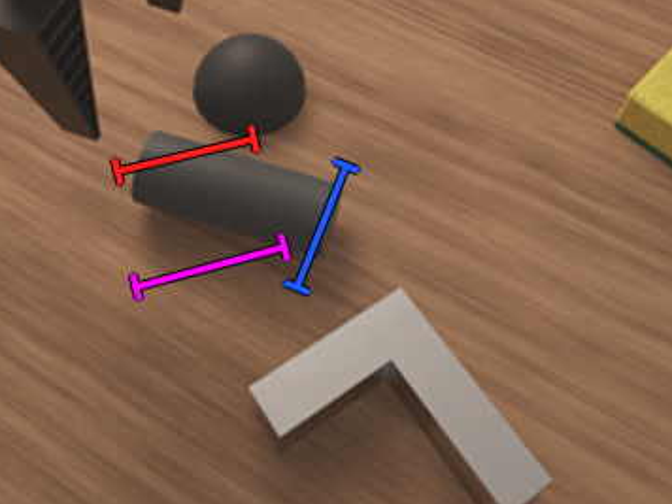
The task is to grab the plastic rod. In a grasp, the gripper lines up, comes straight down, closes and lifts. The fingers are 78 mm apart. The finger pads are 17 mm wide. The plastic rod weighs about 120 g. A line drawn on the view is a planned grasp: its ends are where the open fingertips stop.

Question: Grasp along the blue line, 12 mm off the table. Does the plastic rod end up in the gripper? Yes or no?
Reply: Yes
